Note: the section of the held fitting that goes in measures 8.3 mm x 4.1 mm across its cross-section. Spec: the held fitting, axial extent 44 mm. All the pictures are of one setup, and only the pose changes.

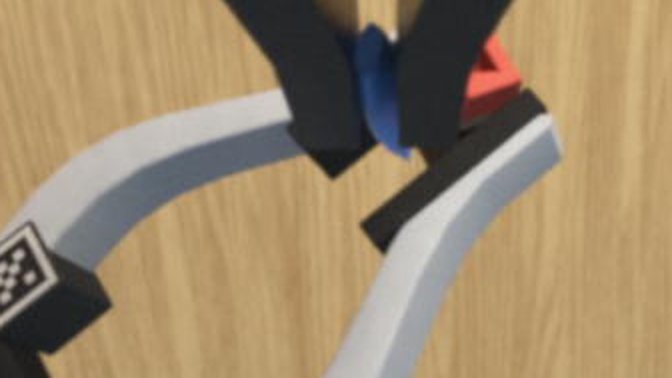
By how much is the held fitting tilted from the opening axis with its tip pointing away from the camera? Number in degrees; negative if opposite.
+18
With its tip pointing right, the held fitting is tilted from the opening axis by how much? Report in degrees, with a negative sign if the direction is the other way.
+6
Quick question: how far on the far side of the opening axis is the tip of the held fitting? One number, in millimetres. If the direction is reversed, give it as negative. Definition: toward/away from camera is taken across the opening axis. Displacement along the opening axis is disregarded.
-21.5
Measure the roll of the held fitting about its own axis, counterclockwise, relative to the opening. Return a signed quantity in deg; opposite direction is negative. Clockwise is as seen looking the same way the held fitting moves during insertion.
-33
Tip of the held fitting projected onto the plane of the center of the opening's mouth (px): (401, 141)

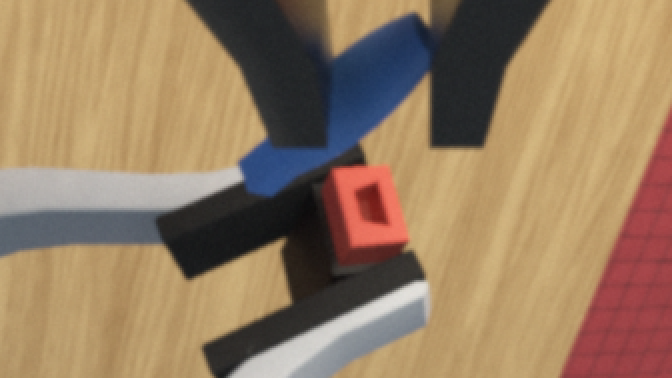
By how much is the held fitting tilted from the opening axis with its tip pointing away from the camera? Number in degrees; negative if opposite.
-10
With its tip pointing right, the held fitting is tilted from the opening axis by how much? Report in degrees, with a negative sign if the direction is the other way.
-20
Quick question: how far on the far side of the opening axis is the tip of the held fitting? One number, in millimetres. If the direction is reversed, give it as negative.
-12.1
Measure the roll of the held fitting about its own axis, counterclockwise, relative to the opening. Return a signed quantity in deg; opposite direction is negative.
+14
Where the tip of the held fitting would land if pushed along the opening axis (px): (240, 206)

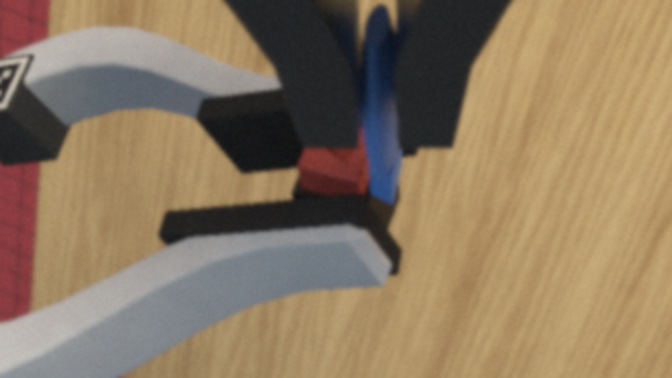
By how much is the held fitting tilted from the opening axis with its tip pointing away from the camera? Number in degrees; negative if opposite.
0
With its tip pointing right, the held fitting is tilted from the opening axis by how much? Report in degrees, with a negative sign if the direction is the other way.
0
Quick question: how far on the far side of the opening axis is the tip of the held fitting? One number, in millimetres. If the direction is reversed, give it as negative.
-10.4
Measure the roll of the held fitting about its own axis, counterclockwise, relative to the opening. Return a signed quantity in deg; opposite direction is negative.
+6
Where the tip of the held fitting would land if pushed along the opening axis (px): (386, 183)

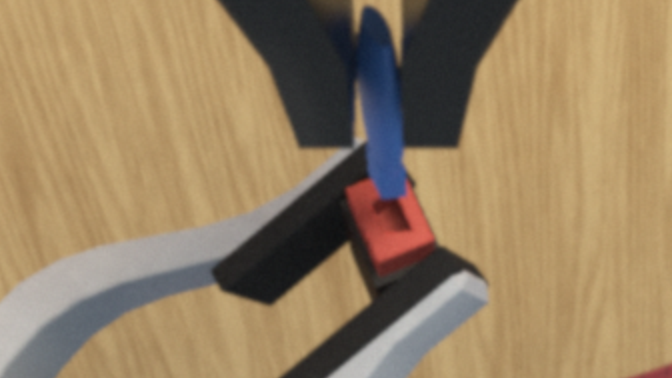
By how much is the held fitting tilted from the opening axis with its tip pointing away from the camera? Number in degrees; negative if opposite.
-5
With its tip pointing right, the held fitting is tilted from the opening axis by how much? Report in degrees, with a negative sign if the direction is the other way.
-2
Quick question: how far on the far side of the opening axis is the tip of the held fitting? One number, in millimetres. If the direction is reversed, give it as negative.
-0.1
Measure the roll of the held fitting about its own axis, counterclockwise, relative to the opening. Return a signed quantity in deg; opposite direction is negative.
+2
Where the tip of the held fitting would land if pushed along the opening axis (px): (389, 213)

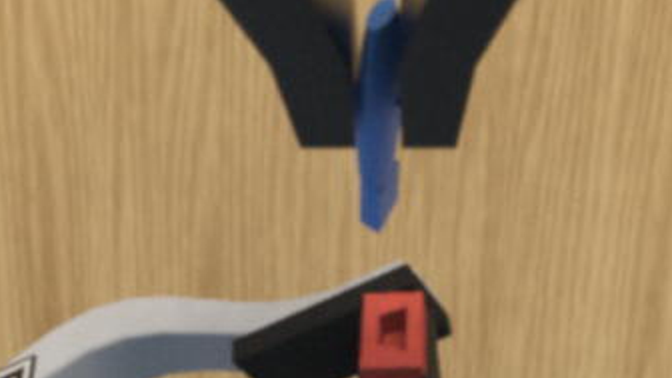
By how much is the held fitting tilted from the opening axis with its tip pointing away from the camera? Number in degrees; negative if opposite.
+1
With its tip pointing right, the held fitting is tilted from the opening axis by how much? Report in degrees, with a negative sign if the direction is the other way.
-7
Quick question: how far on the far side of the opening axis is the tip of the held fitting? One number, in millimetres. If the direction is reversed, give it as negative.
+4.1
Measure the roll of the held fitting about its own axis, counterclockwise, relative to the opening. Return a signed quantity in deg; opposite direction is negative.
-20
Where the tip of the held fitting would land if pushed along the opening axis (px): (392, 309)

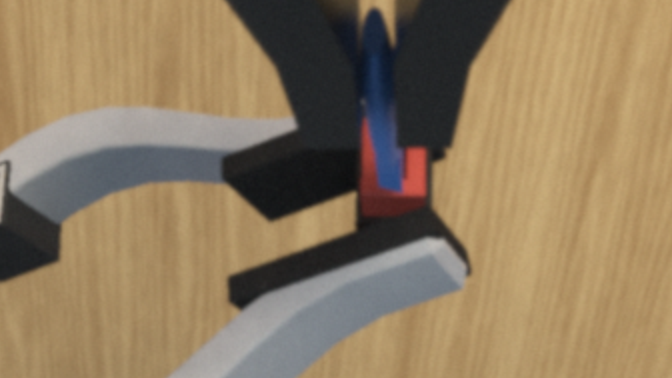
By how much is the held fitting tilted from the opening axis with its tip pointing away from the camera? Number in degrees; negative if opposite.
+4
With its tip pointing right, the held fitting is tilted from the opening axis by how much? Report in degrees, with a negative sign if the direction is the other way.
+2
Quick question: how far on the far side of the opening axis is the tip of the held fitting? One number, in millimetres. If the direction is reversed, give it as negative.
-5.7
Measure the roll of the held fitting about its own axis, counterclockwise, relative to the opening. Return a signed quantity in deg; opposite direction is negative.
0
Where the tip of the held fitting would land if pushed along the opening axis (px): (391, 183)
